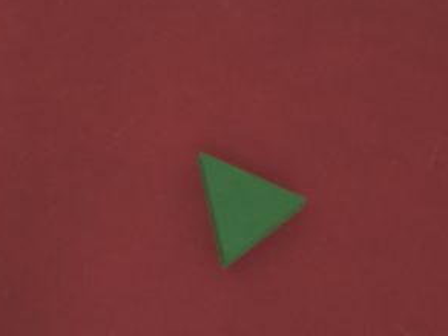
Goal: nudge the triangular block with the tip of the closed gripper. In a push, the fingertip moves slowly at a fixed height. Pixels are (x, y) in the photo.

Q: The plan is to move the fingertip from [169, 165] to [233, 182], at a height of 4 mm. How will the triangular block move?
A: It slides, and turns clockwise by about 40° (seen from above).
